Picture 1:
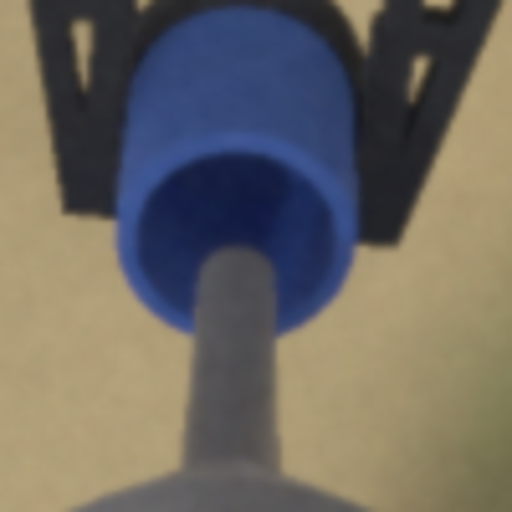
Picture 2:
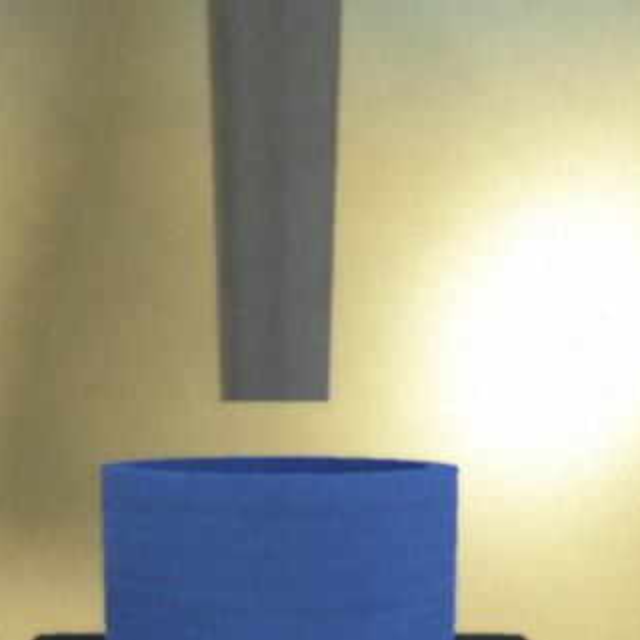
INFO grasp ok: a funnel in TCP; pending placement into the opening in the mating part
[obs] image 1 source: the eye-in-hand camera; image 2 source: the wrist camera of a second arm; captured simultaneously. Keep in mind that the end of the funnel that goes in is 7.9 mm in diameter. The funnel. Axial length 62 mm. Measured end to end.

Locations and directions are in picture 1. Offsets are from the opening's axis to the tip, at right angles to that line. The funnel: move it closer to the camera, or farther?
Closer
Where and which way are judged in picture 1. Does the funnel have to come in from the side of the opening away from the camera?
Yes
